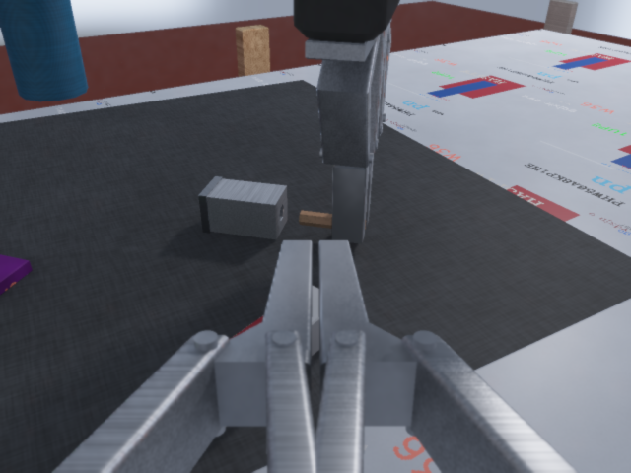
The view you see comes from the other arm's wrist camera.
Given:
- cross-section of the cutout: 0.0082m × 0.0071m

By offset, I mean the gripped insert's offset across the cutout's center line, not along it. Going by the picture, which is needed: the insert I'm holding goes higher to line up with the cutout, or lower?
higher
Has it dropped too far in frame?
Yes
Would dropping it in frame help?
No
